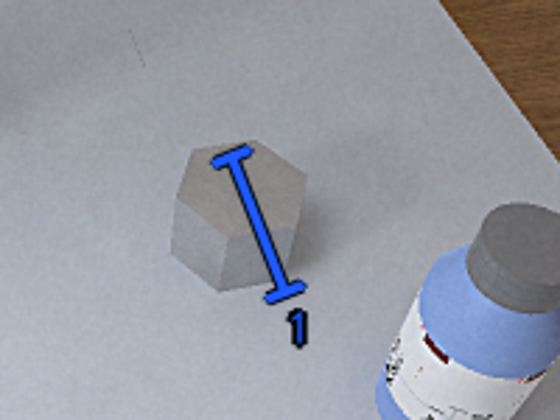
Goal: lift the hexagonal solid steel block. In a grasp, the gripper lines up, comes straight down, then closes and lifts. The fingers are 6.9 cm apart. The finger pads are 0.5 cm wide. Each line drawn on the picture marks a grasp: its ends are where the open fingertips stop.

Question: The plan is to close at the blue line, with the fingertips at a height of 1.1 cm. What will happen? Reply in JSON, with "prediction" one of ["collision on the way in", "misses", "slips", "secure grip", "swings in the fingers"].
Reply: {"prediction": "secure grip"}
